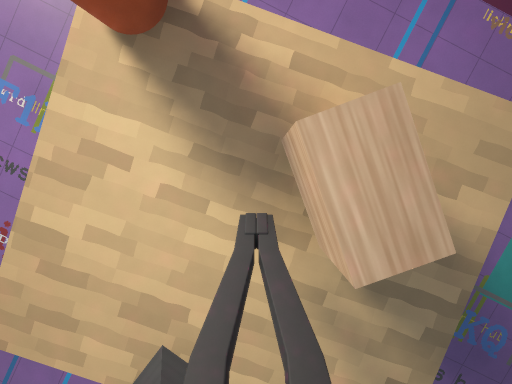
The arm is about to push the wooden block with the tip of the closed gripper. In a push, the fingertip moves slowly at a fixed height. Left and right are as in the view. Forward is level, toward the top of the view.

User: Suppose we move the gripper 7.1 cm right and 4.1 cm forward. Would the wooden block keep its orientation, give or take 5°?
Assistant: No

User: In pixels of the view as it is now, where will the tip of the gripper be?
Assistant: (364, 158)

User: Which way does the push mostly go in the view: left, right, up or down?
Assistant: right

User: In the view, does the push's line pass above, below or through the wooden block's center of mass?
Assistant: Above it
